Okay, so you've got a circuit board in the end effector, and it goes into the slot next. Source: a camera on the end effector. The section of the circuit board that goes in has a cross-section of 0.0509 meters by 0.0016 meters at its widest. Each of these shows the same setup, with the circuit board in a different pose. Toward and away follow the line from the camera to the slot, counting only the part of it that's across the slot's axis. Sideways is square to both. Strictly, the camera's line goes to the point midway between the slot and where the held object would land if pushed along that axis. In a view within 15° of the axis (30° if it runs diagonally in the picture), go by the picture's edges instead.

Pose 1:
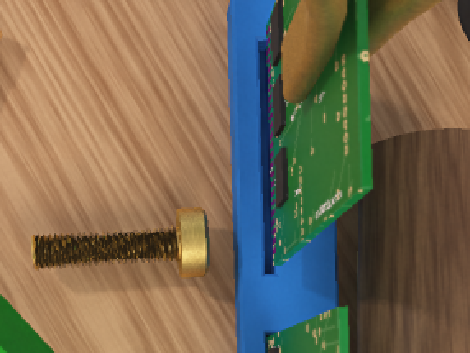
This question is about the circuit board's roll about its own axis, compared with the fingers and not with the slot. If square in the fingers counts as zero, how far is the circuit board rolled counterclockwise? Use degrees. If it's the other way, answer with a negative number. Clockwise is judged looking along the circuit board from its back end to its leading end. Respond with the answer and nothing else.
0.0
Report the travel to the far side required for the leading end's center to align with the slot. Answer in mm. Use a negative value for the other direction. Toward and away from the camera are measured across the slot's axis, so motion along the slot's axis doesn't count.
0.0
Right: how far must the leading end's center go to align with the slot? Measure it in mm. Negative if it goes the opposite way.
0.0
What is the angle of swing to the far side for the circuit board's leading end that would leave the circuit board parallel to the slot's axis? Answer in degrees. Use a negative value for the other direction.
0.0
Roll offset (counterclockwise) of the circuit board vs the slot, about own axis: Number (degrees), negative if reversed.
0.0
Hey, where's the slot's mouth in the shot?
[267, 156]
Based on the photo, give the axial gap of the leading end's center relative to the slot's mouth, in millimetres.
6.9 mm

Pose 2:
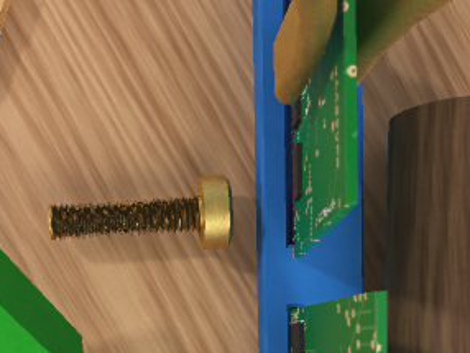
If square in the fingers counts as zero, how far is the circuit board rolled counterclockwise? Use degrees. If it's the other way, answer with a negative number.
0.0
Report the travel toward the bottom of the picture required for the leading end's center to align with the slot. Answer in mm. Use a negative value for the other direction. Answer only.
-3.3
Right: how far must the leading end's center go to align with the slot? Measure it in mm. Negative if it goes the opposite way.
-0.4
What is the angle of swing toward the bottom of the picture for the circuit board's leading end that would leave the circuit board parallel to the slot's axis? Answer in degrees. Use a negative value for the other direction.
-0.3
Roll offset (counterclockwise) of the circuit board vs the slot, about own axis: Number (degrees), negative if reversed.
0.0
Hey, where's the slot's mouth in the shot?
[293, 121]
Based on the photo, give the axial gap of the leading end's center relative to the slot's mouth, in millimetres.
0.4 mm

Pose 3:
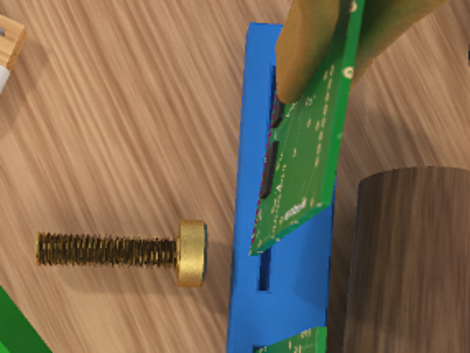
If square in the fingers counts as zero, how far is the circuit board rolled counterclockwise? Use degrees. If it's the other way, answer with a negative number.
-10.3
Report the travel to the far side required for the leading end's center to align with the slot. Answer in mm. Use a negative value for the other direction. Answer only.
-3.2
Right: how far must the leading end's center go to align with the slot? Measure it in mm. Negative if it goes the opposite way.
+4.5
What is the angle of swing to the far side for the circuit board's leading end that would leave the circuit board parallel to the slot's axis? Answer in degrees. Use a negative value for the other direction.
-3.8
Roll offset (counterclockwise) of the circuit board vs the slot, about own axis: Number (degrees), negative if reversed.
-5.0
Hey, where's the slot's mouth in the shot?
[271, 177]
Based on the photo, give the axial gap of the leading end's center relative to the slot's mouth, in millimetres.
12.7 mm

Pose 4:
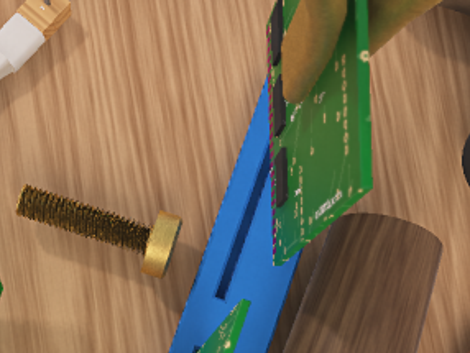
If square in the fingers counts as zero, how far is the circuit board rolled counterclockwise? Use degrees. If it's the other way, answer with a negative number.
0.0
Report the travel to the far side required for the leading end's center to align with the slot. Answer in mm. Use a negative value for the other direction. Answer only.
-2.7
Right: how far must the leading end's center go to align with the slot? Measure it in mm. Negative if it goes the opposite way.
+2.2
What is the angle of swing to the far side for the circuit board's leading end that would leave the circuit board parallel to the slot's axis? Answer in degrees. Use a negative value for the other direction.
-6.0
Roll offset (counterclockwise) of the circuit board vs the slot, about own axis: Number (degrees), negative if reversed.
+21.4
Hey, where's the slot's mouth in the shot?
[255, 198]
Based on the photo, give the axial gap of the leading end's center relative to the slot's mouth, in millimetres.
22.2 mm

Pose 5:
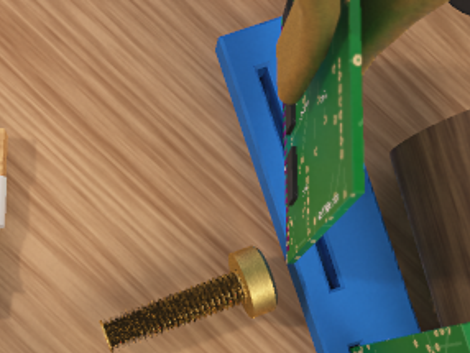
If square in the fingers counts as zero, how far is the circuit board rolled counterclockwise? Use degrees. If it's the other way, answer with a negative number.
0.0
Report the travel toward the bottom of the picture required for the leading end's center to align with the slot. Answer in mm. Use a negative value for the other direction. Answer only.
+5.0
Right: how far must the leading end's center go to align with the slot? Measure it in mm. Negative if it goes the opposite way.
+4.2
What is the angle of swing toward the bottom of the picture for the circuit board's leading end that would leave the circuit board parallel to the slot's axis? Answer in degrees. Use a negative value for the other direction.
+1.0
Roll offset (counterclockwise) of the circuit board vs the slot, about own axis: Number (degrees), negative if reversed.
-16.9
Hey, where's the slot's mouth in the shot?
[299, 177]
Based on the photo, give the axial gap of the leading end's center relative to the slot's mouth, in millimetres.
7.8 mm

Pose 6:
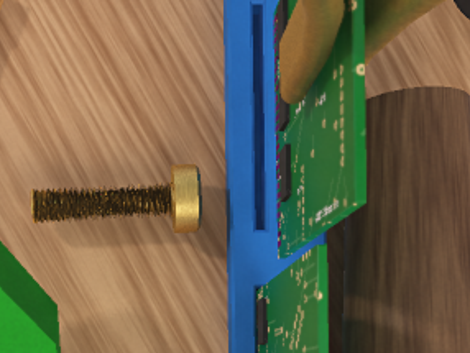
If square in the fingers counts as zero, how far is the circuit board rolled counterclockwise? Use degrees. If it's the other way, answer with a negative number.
0.0
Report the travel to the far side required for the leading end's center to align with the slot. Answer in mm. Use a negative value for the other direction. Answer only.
+7.2
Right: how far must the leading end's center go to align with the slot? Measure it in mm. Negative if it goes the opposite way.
-6.1
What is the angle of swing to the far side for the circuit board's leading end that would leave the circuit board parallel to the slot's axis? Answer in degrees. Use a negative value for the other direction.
-2.9
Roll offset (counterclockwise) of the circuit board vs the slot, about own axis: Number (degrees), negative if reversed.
+0.7
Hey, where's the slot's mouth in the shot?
[259, 115]
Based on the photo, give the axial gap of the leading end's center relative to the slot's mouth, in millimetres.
12.9 mm

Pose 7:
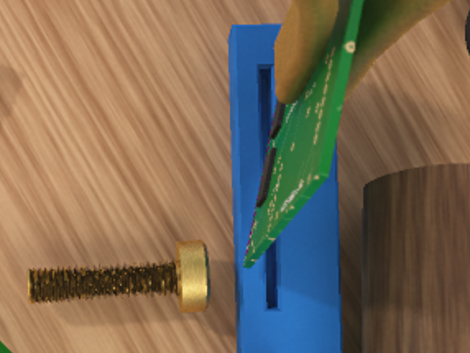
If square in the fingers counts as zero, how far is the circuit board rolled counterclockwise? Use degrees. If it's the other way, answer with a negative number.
-13.3
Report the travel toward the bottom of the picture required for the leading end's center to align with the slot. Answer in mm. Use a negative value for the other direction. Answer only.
+7.0
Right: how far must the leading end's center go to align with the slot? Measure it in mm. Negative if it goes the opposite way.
+0.3
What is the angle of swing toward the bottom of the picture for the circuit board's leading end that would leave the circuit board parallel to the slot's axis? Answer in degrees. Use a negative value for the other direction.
-1.9
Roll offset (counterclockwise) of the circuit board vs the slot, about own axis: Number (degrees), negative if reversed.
-13.3
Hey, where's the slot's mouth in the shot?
[269, 187]
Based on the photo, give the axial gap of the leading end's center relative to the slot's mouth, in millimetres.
2.5 mm

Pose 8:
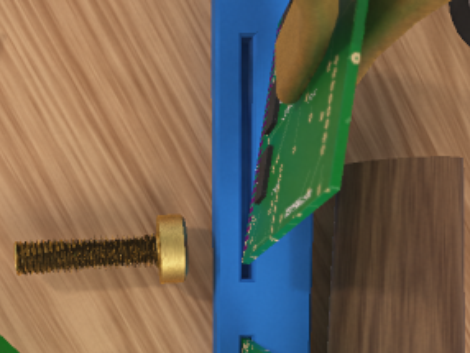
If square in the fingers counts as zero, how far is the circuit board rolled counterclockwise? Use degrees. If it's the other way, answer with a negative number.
-10.2
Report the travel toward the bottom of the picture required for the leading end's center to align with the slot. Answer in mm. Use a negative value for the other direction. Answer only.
+2.6
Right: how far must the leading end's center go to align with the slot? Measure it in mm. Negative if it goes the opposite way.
-2.0
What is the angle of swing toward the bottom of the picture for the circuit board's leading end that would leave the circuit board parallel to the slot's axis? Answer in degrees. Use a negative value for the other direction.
-10.3
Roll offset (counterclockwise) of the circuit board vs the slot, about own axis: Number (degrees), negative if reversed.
-10.4
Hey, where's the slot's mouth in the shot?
[247, 161]
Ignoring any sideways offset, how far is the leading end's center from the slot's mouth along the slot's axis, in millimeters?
Unclear when looking along the axis: about 1 to 20 mm. A side view would help.
